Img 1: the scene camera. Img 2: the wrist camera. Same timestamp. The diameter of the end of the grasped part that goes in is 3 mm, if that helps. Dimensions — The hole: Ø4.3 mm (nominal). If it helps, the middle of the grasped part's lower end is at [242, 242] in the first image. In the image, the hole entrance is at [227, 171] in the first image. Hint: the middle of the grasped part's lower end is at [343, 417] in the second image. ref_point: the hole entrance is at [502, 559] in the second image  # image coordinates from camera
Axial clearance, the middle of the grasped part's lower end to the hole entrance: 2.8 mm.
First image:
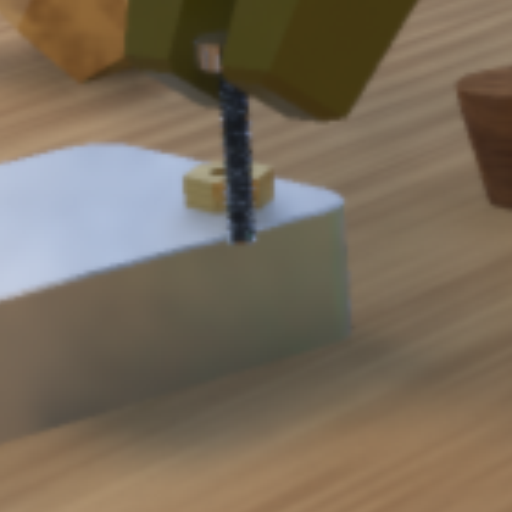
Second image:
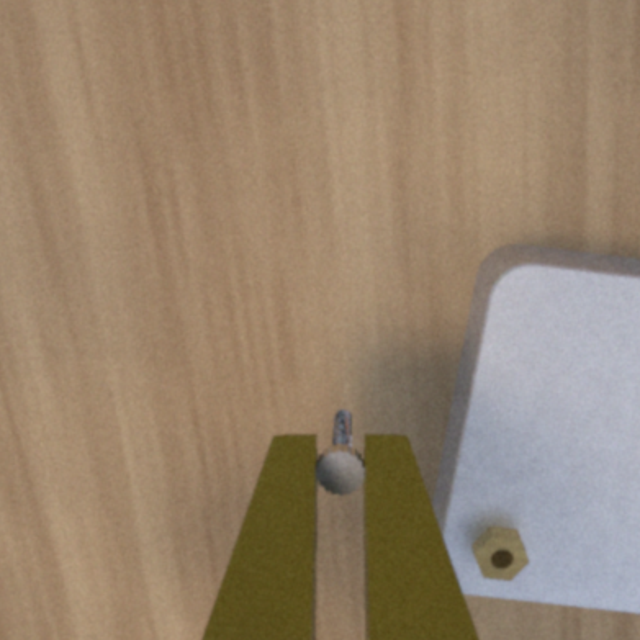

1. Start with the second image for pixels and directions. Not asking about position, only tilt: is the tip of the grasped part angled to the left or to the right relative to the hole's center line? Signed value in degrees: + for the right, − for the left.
1
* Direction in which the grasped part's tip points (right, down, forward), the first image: [0.08, 0.99, 0.13]
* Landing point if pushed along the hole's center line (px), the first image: [244, 269]
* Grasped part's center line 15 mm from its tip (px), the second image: [341, 456]
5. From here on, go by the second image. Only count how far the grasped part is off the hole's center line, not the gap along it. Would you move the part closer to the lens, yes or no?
No
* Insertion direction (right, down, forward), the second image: [0.01, -0.38, 0.92]
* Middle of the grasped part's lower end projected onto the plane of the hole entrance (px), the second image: [343, 410]
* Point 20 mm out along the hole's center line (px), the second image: [522, 626]
